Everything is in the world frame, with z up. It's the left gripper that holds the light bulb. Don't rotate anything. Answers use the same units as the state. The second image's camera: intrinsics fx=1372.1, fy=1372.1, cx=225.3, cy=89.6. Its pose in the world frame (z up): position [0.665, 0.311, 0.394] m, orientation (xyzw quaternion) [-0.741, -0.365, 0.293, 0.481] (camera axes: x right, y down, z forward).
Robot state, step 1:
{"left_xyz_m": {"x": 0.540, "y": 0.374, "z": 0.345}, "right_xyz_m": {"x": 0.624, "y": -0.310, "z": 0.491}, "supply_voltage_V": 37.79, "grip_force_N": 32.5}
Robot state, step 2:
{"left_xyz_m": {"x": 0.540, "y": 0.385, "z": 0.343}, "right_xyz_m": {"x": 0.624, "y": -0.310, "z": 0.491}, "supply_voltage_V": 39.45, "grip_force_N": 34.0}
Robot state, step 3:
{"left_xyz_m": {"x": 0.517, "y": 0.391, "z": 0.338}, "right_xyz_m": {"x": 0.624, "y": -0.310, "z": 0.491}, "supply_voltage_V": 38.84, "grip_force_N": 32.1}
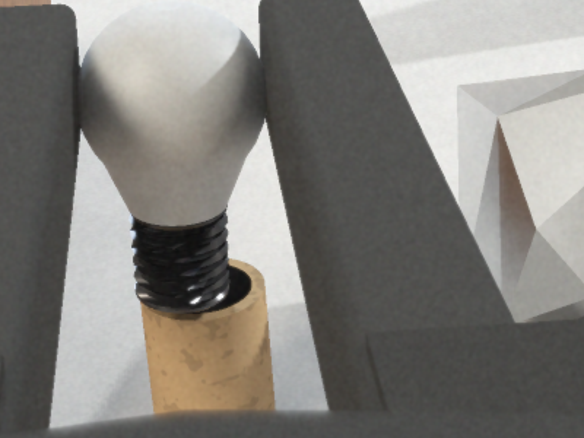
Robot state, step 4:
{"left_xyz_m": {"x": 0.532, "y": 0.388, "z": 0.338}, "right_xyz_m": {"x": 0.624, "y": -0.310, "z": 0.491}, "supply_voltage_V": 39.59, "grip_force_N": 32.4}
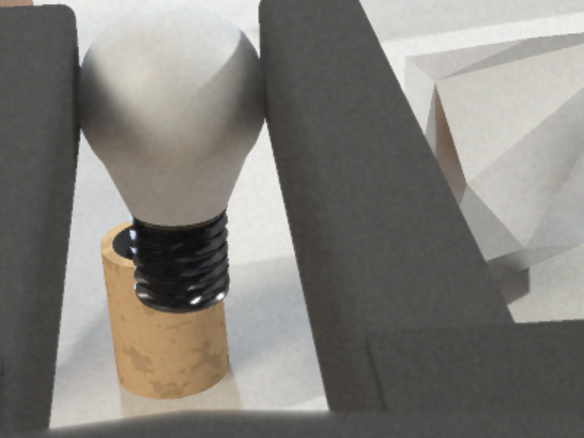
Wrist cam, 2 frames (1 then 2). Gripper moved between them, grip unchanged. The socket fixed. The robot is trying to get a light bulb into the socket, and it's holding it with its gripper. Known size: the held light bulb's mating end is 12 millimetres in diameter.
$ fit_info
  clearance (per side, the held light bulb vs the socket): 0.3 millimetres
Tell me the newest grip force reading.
32.4 N

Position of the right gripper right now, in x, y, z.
{"x": 0.624, "y": -0.310, "z": 0.491}
